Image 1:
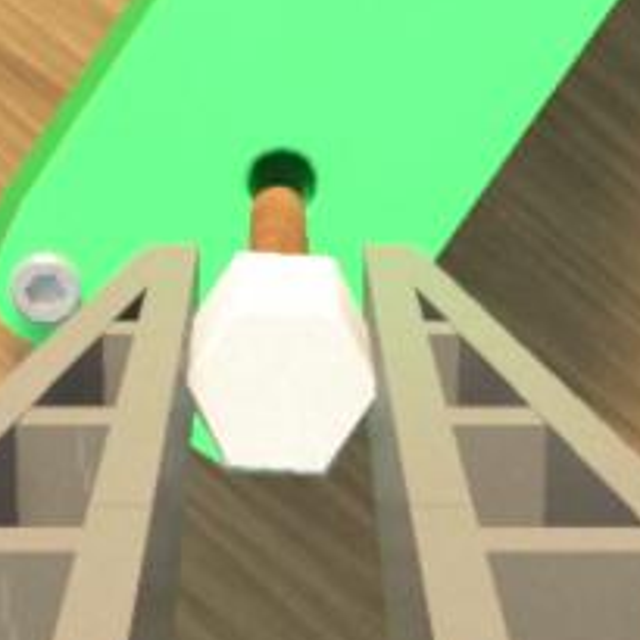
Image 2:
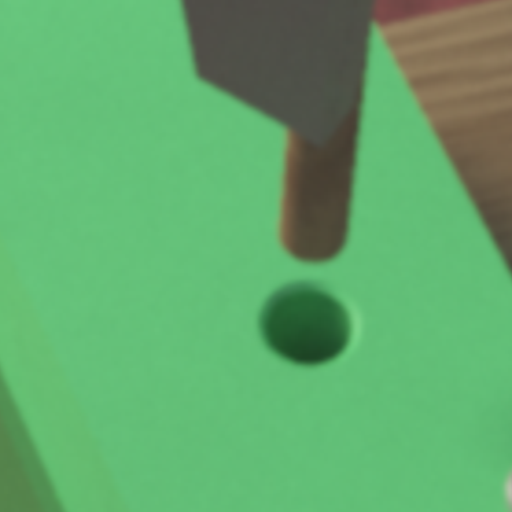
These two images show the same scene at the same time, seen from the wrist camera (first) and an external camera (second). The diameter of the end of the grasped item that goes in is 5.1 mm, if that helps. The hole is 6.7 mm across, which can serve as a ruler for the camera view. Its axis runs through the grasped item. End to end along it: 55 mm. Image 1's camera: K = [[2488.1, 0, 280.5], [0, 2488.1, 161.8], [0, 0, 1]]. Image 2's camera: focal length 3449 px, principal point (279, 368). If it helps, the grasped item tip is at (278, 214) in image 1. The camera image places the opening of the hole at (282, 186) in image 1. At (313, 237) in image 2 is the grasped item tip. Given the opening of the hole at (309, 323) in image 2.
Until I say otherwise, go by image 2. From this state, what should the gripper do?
It's lined up and straight, so push it straight in.
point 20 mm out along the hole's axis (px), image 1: (282, 234)
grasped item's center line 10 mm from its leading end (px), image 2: (320, 162)
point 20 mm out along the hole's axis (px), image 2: (323, 183)
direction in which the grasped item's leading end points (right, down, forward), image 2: [-0.04, 0.49, 0.87]
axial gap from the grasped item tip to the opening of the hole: 13.0 mm
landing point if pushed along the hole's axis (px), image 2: (304, 326)
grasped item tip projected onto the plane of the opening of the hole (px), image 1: (277, 184)
